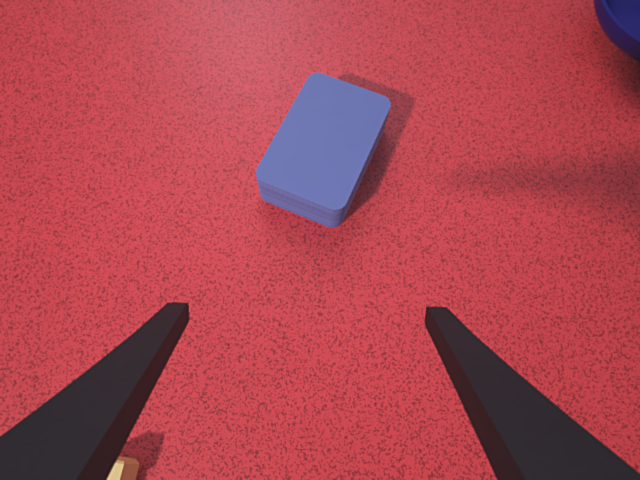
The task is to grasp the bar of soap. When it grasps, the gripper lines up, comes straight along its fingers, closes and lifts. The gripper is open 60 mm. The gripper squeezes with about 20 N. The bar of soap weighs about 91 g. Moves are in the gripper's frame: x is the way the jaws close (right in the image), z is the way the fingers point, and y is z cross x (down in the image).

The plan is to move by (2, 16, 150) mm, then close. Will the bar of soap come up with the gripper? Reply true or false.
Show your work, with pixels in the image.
Open fingertips: (262, 216) and (364, 219)
Their height above the table: 6 mm
Way in: clear.
The fingers overlap it by 8 mm from their tips.
They meet a corner or a slope.
That's too steep for friction to hold.
Answer: false

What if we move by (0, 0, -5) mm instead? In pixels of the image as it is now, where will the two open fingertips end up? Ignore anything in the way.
(183, 319) and (430, 323)

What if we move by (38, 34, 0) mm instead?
(333, 421) and (546, 423)

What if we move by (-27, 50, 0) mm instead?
(107, 466) and (316, 467)

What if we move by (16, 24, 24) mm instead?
(262, 344) and (447, 346)

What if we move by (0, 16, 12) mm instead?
(203, 340) and (409, 343)
